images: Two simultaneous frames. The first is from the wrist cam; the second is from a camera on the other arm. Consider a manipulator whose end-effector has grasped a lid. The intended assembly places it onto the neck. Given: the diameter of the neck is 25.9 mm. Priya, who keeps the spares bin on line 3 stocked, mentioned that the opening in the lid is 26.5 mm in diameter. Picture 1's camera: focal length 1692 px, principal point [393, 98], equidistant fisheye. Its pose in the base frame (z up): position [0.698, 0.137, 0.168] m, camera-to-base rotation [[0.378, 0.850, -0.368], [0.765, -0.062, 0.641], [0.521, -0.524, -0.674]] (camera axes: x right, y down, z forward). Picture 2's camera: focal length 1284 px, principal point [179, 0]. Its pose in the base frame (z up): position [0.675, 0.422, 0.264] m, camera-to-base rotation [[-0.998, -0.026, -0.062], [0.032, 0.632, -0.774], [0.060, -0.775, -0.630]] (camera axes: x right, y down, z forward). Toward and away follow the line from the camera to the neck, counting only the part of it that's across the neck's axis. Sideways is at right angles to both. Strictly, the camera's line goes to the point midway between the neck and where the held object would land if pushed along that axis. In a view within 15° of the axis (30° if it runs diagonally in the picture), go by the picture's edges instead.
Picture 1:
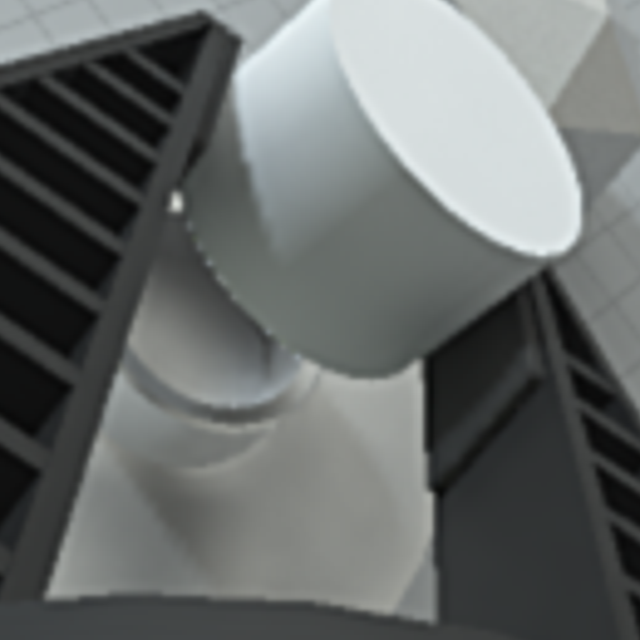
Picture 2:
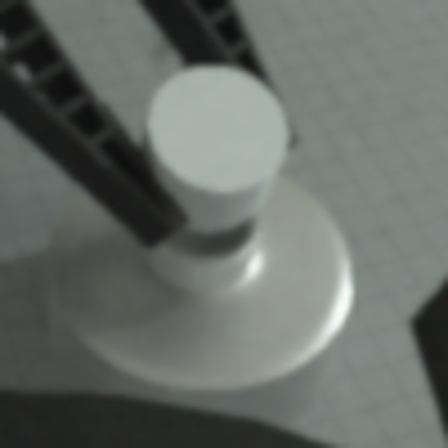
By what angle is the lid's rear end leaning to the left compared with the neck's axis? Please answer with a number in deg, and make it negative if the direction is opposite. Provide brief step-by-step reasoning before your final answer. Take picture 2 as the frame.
Leading end at [203, 170]
10 mm back along its center line: [210, 149]
If it were straight, that would be at [206, 138]
The difference has a component of 5.4 px to the right
At about 4.65 px/mm, that's 5.4 / 4.65 = 1.2 mm
Its rear end leans asin(1.2 / 10) = 7° that way, so its leading end points to the left
Answer: -7

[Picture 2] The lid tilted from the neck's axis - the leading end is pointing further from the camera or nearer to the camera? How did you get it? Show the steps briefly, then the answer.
Leading end at [203, 170]
10 mm back along its center line: [210, 149]
If it were straight, that would be at [206, 138]
The difference has a component of 9.0 px nearer to the camera
At about 3.32 px/mm, that's 9.0 / 3.32 = 2.7 mm
Its rear end leans asin(2.7 / 10) = 16° that way, so its leading end points further from the camera
Answer: further
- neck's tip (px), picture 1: [212, 305]
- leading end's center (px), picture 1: [302, 238]
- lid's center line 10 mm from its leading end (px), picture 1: [379, 174]
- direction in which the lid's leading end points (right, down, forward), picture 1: [-0.68, 0.59, 0.43]
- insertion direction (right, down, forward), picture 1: [-0.52, 0.52, 0.67]
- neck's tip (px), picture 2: [204, 219]
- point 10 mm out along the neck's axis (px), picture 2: [207, 189]
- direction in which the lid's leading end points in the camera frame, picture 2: [-0.15, 0.56, 0.82]
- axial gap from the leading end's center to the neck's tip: 16.6 mm
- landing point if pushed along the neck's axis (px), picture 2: [198, 220]
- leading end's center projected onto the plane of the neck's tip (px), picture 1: [219, 318]
